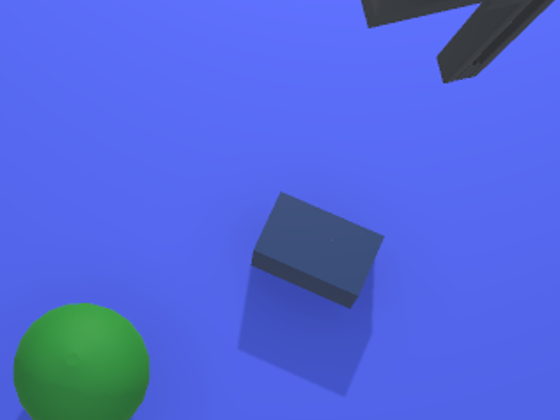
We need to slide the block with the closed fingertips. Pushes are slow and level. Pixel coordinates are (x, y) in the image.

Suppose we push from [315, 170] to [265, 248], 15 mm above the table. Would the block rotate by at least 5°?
Yes.
